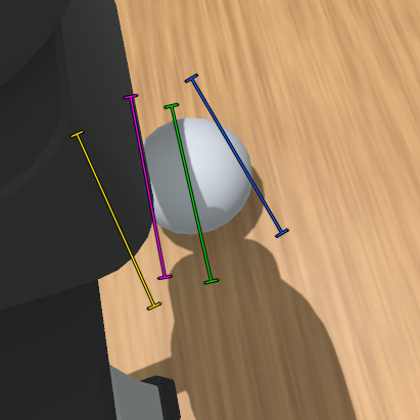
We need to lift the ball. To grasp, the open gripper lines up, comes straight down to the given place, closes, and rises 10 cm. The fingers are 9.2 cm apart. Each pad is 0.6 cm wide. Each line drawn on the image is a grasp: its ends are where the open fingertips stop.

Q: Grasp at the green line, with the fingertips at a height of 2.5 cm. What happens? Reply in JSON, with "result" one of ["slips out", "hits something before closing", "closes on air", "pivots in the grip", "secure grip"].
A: {"result": "secure grip"}
